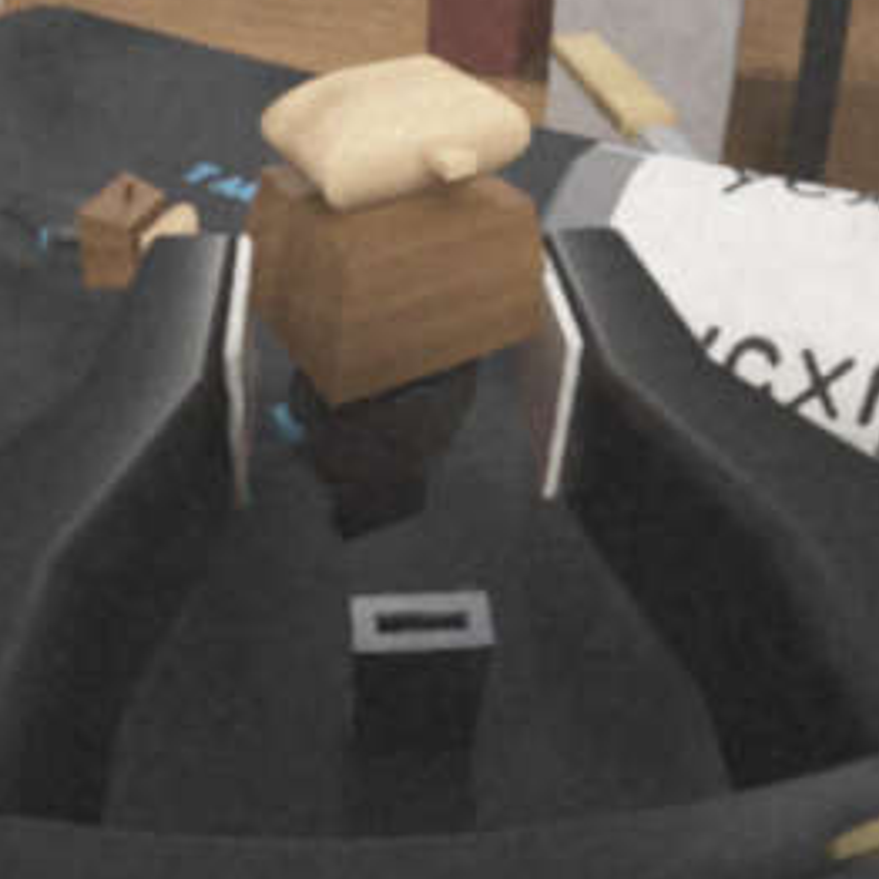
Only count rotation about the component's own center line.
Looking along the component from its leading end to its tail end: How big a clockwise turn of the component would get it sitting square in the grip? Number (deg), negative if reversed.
-26
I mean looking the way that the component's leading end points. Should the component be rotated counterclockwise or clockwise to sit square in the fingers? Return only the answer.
Clockwise
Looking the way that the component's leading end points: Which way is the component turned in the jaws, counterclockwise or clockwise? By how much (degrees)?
Counterclockwise, 26°
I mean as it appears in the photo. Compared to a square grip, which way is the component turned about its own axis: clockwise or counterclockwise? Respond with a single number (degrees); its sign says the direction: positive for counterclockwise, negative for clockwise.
+26
